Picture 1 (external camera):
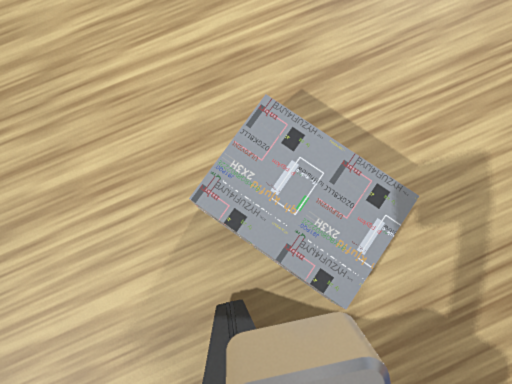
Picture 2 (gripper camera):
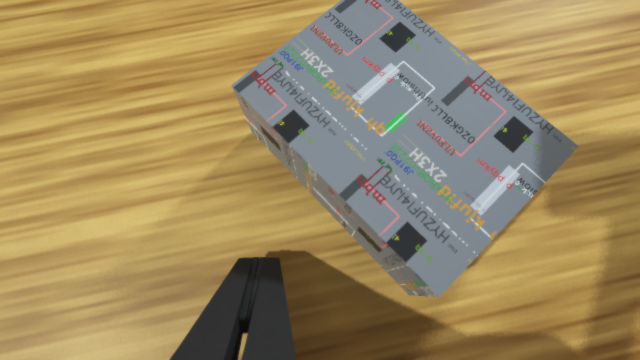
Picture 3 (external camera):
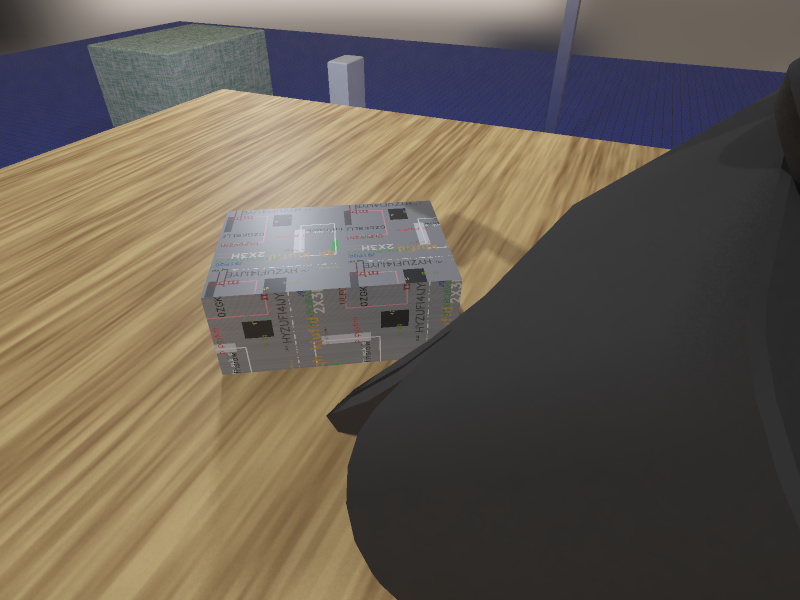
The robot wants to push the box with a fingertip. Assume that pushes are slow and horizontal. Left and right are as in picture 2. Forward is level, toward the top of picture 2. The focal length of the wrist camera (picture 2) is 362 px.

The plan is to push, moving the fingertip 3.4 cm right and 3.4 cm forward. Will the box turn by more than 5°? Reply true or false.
false
